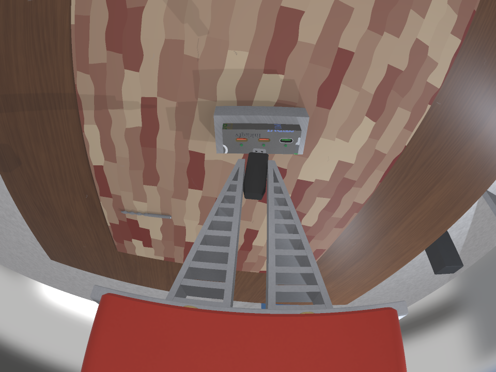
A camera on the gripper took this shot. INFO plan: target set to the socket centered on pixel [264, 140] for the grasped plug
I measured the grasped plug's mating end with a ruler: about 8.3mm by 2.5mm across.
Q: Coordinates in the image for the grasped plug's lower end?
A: (259, 150)
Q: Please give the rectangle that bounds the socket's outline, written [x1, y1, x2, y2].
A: [257, 138, 270, 142]
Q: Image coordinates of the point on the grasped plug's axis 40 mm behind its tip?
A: (253, 195)
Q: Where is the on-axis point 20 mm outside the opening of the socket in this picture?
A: (265, 157)
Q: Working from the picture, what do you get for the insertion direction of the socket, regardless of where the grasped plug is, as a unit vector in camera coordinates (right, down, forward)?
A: [0.00, -0.70, 0.72]
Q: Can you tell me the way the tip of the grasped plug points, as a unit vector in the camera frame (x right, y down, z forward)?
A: [0.11, -0.70, 0.71]
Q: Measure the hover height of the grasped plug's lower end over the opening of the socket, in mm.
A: 18.2 mm
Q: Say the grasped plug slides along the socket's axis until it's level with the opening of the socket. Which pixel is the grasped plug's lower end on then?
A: (258, 134)
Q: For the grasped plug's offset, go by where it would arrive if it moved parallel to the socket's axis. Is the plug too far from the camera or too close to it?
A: Too close to the camera, by 4.9 mm.
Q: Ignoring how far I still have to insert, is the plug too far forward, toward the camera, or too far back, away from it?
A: It's too far forward.
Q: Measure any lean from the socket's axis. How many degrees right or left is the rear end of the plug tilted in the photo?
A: 7° left.
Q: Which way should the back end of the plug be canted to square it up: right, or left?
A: It should be canted right.
